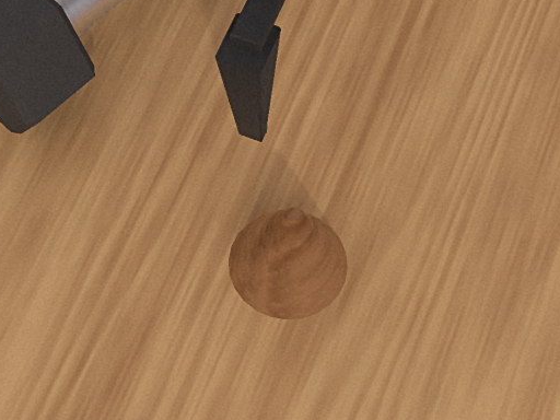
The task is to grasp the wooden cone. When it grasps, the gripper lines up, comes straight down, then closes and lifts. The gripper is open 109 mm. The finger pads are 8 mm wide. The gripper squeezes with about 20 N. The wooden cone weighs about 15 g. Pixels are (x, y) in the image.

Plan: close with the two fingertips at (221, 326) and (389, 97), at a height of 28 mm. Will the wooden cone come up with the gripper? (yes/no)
yes
